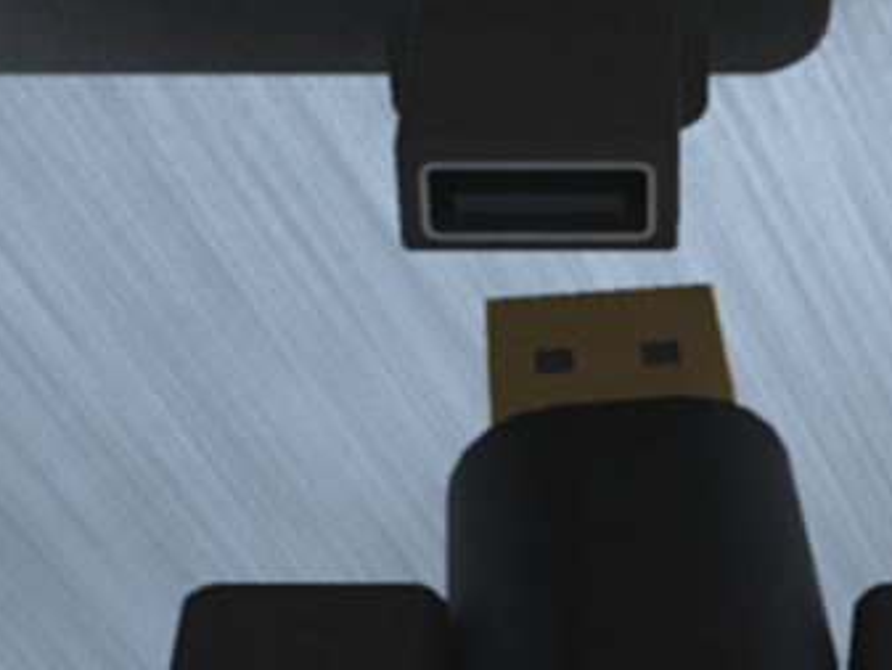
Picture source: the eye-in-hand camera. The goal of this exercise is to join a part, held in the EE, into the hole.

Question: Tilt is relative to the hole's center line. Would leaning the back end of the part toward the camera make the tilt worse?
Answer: Yes
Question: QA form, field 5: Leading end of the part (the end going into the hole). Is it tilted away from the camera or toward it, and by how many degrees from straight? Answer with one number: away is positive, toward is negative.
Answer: 10°
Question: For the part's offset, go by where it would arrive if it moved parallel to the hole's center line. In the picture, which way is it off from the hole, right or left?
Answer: right
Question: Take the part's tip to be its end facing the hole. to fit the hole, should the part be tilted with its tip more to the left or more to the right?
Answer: right
